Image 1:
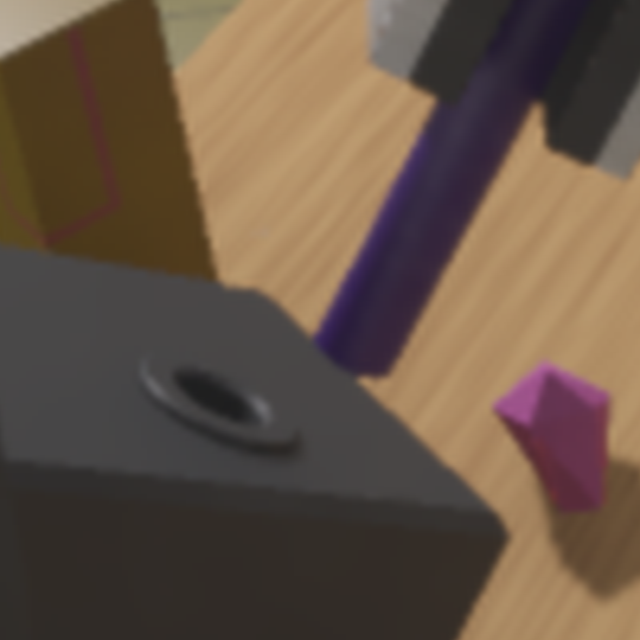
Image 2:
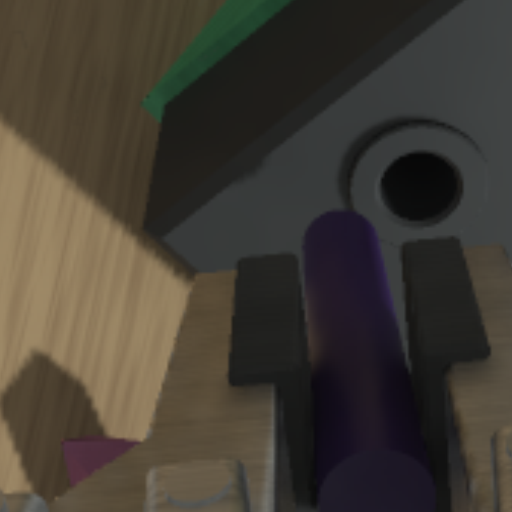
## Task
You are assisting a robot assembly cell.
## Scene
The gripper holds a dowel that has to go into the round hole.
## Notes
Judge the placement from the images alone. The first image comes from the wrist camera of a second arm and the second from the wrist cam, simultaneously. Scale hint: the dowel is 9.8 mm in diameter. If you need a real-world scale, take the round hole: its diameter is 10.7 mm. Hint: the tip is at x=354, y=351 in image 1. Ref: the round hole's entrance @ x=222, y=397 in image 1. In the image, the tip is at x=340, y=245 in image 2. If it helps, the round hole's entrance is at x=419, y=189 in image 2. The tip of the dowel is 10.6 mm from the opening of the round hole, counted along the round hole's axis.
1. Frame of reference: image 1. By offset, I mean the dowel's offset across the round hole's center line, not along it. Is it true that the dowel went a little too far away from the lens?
Yes
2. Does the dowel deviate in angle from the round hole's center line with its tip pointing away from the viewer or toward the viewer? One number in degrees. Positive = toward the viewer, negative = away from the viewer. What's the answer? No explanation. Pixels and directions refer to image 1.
-11.3
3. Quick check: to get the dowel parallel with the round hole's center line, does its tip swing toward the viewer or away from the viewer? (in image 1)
Toward
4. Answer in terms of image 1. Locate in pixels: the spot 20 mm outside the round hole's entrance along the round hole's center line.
x=298, y=241
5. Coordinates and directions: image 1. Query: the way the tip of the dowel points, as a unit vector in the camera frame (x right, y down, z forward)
[-0.44, 0.81, 0.39]
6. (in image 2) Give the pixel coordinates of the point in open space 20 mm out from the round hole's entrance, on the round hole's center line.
x=435, y=269
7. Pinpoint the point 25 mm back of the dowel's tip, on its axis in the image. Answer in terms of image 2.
x=352, y=324
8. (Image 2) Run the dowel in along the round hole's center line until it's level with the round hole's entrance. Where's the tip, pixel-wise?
x=337, y=204
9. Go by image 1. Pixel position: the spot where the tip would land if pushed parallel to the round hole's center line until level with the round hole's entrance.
x=314, y=431
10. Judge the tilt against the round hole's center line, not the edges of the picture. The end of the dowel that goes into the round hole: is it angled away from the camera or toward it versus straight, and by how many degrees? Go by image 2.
Away from the camera, 11.1°
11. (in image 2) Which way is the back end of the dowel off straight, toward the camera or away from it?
Toward the camera, by 11.1°.
